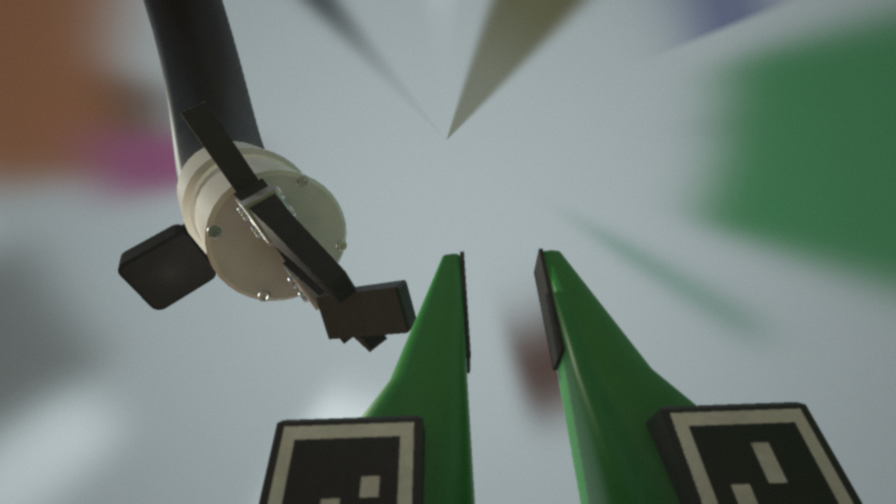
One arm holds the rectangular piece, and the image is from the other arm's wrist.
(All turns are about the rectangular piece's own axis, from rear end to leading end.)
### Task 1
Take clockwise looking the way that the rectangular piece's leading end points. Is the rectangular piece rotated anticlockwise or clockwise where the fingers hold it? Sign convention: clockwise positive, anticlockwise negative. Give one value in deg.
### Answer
-22
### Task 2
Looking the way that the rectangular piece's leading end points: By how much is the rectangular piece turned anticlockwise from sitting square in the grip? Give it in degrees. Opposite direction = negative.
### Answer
+22
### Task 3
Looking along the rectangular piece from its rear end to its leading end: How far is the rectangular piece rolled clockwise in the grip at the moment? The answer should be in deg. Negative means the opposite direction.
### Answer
-22
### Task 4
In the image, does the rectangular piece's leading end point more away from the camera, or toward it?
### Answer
Toward
